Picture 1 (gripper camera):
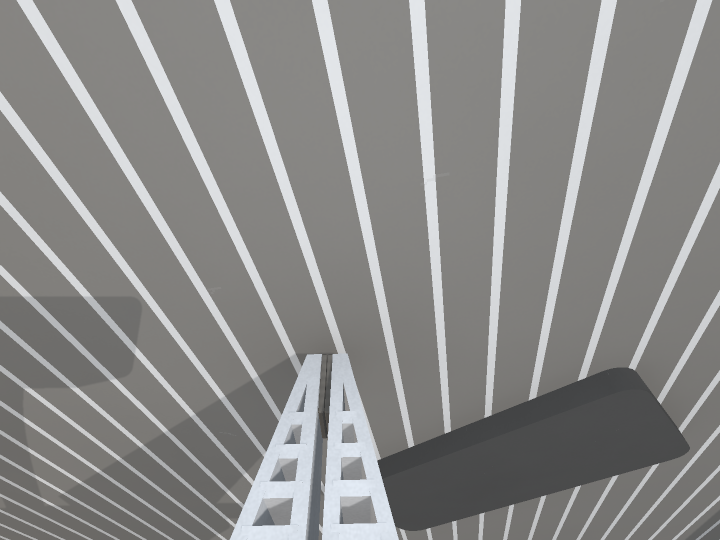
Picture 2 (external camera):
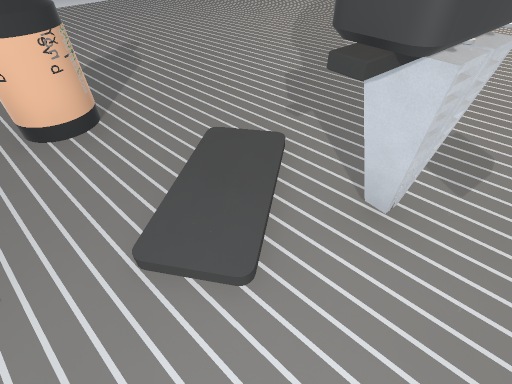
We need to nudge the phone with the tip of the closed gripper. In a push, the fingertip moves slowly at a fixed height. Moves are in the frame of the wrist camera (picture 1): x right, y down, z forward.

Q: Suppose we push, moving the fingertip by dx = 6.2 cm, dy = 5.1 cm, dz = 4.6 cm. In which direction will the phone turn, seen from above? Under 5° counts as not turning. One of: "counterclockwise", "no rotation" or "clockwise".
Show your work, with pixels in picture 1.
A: The push goes from (328, 368) to (483, 461).
In picture 1, it goes mostly right.
The center of mass is at (493, 468).
The push's line passes through the center of mass.
Pushing right, through the center of mass, slides it with almost no turn.
Answer: no rotation

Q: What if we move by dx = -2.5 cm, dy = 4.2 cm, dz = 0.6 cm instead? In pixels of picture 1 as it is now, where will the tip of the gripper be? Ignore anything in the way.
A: (255, 491)

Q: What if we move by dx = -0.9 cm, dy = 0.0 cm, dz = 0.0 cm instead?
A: (301, 368)
